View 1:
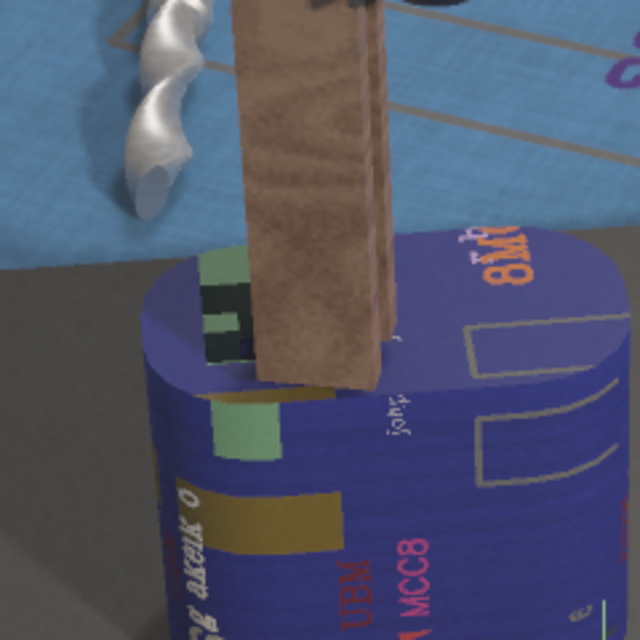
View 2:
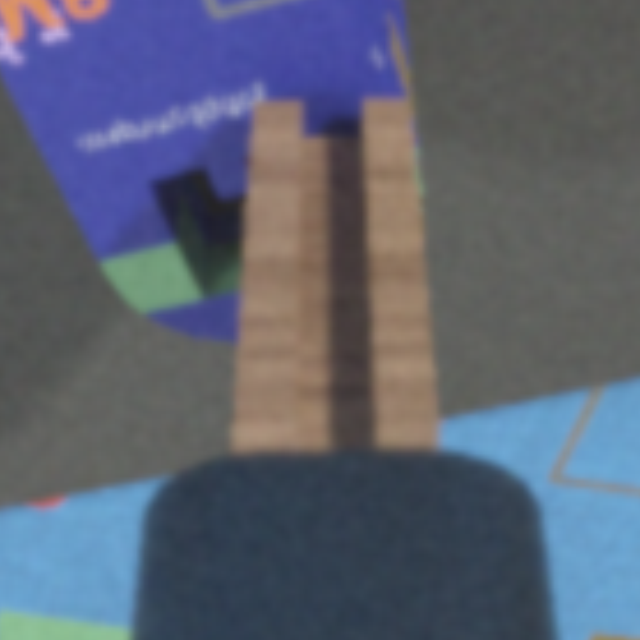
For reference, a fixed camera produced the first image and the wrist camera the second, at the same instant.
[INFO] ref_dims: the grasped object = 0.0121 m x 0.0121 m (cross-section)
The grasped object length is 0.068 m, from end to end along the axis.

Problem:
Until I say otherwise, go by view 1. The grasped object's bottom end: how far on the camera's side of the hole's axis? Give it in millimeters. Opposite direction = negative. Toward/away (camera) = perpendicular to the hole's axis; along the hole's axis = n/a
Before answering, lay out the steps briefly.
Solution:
View 1: tip at (327, 350), hole at (269, 319)
View 2: tip at (333, 162), hole at (250, 224)
Let g be the gap along the axis, d the offset away from view 1's camera, and s the offset to the right in view 1
s ≈ 5.8 mm
In view 1 it looks -3.6 mm out along the axis: 0.81 g + 0.58 d - 0.01 s = -3.6
In view 2 it looks 6.3 mm across the axis (right is positive): -0.94 d - 0.34 s = 6.3
Solving: g = 1.9 mm, d = -8.8 mm
Answer: 8.8
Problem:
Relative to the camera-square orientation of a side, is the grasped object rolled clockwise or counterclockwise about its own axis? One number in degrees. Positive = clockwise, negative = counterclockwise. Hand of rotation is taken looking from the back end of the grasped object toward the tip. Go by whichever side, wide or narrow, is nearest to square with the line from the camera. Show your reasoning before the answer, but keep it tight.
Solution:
Across its tip, its midline runs from (269, 345) to (386, 355)
Square to the camera, that would run from (268, 353) to (387, 347)
So it's rolled about 13° clockwise
Answer: 13
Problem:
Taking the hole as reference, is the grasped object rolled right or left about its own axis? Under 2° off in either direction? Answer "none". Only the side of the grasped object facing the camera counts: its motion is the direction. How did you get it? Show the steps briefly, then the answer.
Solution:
Across its tip, its midline runs from (269, 345) to (386, 355)
Matched to the hole, that would run from (268, 355) to (386, 346)
So it's rolled about 16° left
Answer: Left
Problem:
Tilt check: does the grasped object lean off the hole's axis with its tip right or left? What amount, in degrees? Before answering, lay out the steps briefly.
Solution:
Tip at (327, 350)
30 mm back along its center line: (314, 102)
If it were straight, that would be at (314, 102)
The difference has a component of 0.0 px right
At about 10.34 px/mm, that's 0.0 / 10.34 = 0.0 mm
Its back end leans asin(0.0 / 30) = 0° that way
Answer: 0°
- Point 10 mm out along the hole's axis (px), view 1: (264, 240)
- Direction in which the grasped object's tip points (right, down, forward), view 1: [-0.03, 0.77, 0.63]
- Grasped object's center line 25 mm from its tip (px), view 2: (335, 383)
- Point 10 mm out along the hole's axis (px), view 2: (245, 302)
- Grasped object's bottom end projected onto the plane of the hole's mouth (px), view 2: (333, 148)
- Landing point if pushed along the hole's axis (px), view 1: (328, 366)
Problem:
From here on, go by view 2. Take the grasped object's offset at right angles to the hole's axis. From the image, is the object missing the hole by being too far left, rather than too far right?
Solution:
No
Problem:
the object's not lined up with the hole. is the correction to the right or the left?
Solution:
to the left
